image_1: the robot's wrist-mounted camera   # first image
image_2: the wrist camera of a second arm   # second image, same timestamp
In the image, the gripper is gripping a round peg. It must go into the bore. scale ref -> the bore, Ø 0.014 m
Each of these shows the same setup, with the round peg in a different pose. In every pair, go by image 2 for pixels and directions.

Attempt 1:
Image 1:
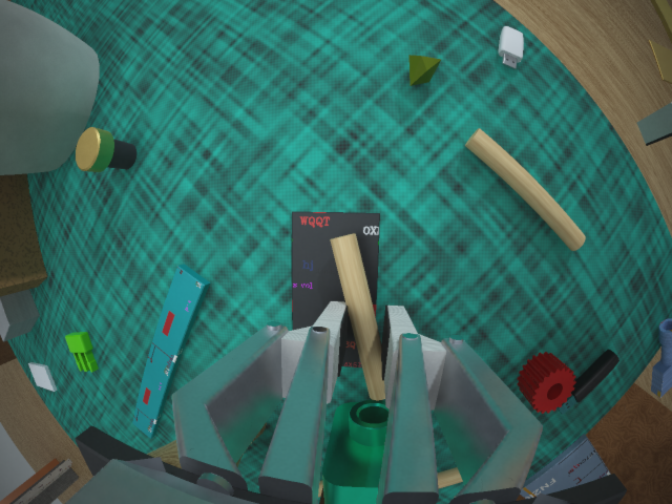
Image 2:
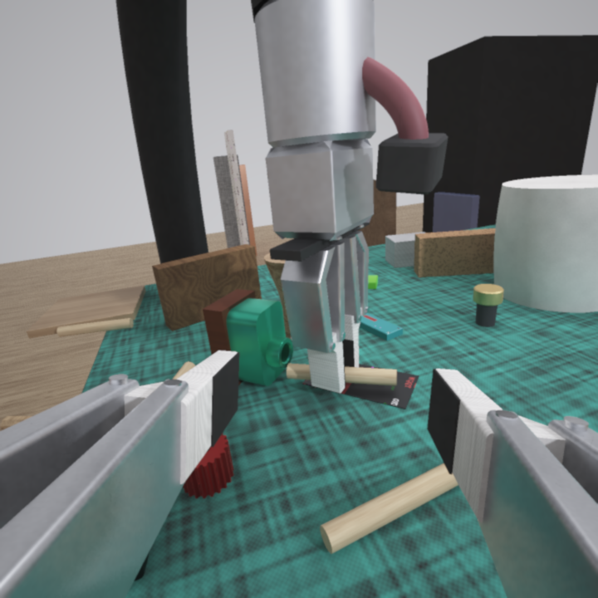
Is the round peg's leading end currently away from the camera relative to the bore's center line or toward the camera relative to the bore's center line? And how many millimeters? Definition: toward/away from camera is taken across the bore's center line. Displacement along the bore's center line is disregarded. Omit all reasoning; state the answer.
5 mm away

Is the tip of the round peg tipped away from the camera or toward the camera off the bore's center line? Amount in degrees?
11 degrees toward
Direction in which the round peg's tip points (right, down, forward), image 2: [-0.97, -0.01, 0.26]

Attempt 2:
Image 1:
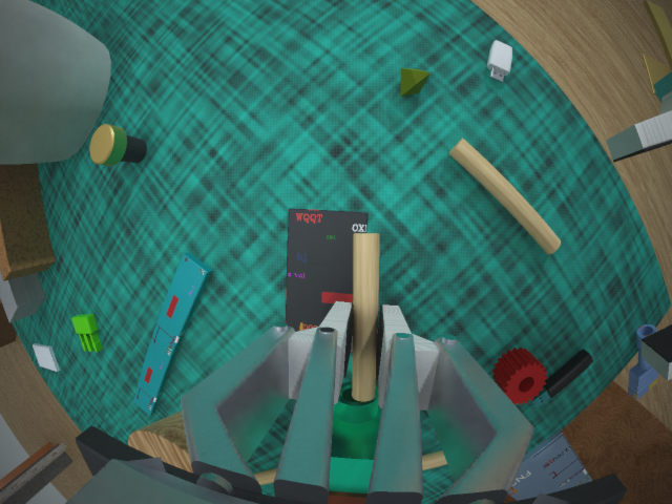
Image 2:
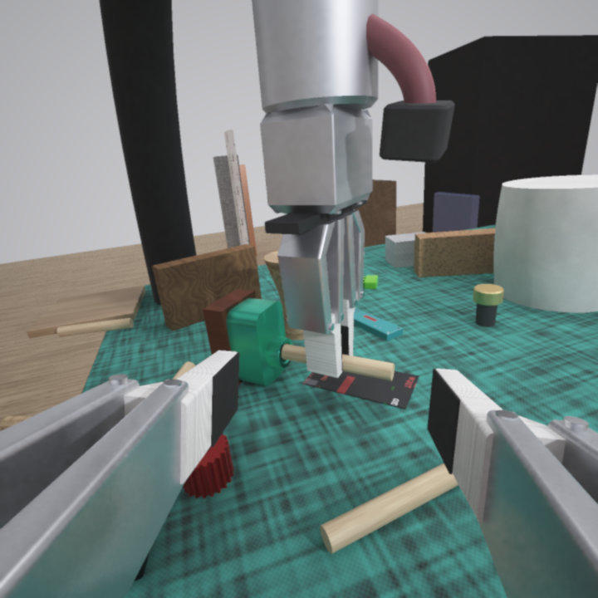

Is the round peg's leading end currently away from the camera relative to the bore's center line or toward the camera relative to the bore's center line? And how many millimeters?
5 mm toward

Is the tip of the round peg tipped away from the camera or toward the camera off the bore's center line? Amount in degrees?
2 degrees toward
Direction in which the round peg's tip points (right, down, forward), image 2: [-0.90, -0.11, 0.42]

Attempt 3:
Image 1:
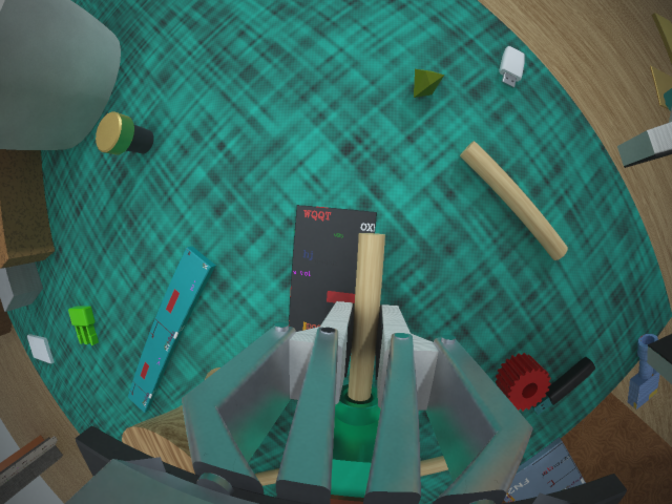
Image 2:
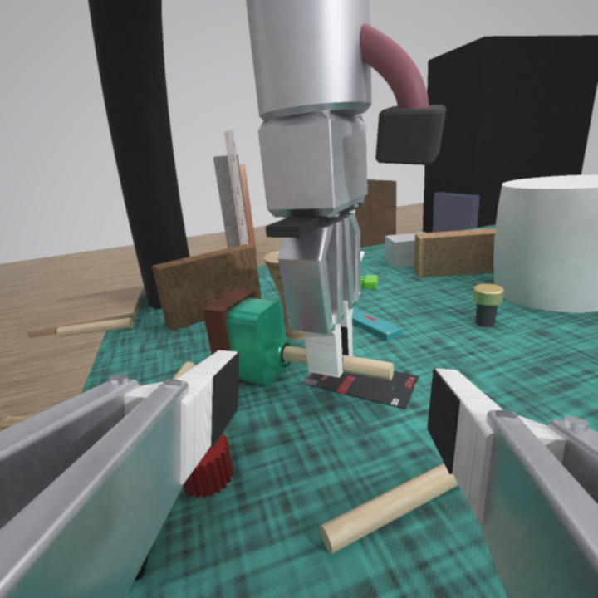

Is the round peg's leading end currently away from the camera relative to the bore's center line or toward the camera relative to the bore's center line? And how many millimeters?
0 mm

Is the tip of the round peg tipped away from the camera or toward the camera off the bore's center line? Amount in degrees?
0 degrees
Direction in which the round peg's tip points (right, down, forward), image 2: [-0.89, -0.08, 0.45]
